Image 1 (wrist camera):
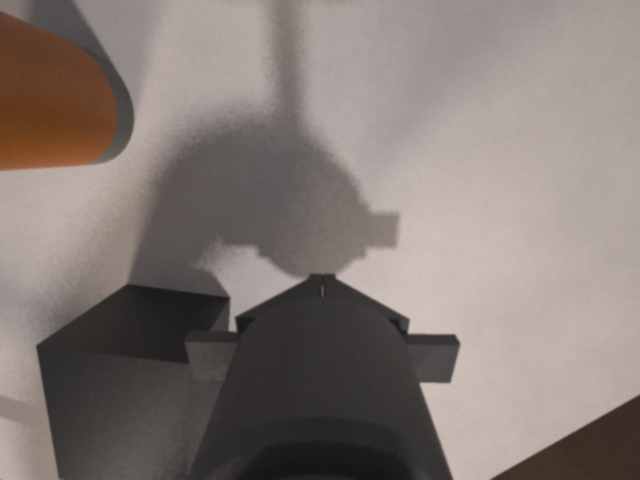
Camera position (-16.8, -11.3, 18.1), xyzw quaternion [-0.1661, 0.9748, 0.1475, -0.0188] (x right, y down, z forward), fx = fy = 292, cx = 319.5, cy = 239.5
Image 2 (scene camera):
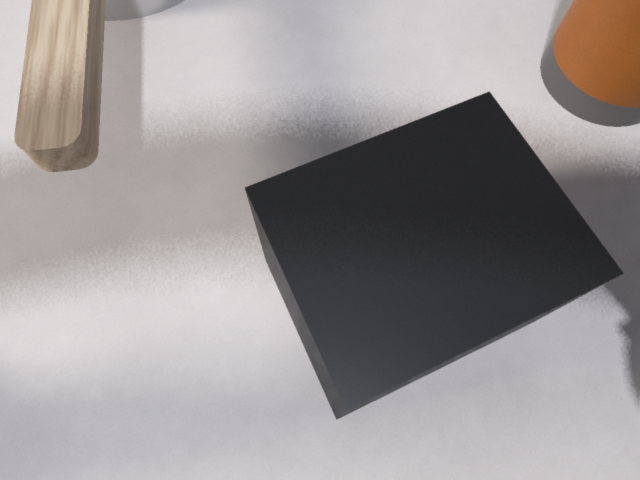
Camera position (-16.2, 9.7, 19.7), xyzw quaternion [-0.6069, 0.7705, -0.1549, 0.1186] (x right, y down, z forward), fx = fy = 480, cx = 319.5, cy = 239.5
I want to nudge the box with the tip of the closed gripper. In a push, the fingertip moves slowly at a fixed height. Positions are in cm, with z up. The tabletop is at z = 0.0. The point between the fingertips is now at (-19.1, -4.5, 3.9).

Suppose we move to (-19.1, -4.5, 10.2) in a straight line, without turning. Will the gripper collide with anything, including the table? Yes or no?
No
